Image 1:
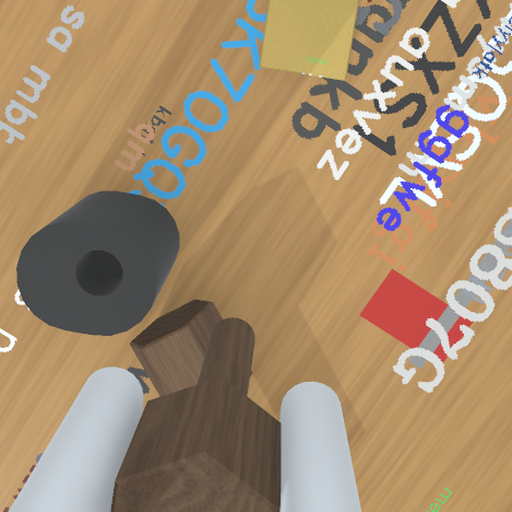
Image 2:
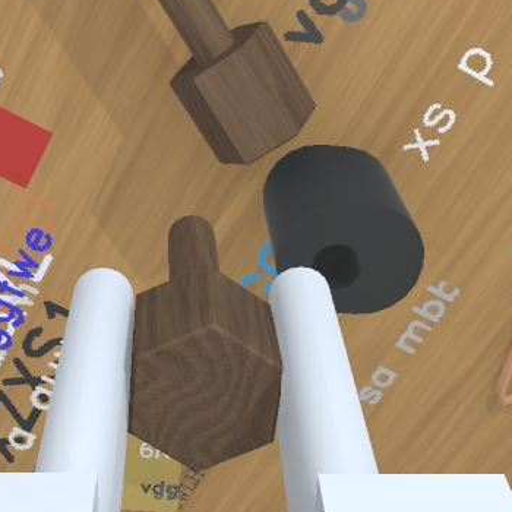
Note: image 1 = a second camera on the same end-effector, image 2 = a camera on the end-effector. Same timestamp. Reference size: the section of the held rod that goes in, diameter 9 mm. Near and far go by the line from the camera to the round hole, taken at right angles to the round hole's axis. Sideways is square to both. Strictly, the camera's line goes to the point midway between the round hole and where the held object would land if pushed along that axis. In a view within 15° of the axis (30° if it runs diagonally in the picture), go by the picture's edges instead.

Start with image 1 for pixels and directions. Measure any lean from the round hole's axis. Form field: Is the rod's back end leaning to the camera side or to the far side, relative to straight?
The back end leans 2.2° to the far side.
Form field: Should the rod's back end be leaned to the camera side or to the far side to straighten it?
The back end should be leaned 2.2° to the camera side.
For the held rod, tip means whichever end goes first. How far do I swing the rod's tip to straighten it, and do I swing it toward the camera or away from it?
2.2°, away from the camera
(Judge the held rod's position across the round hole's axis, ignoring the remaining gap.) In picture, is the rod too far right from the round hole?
Yes
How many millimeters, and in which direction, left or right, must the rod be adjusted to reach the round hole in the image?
31 mm, left
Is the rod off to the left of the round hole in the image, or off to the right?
It's off to the right.
